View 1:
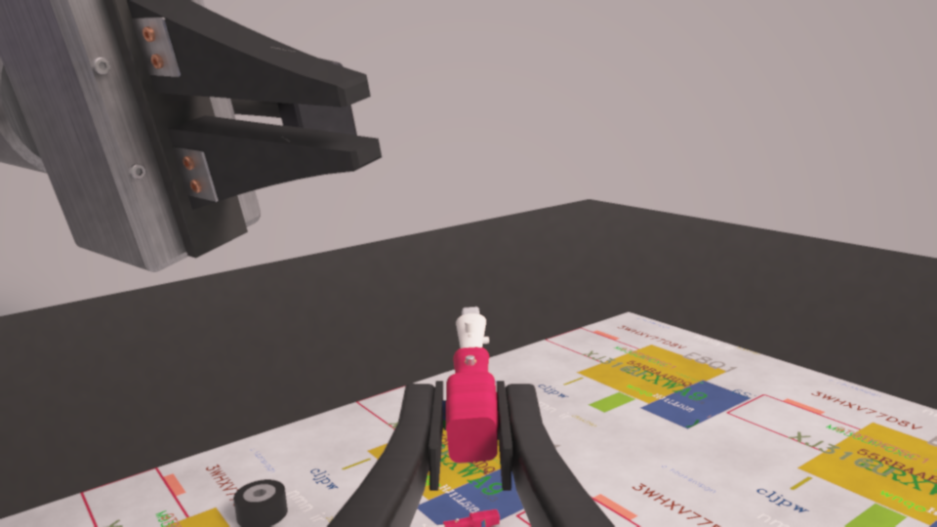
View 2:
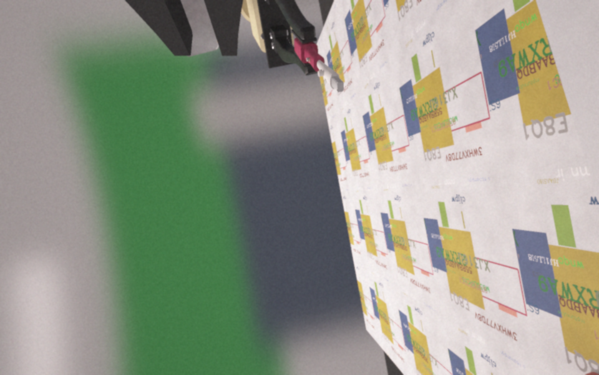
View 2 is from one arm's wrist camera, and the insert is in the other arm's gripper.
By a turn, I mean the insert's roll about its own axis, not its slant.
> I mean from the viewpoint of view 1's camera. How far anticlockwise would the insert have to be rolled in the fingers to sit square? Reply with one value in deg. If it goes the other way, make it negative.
-5
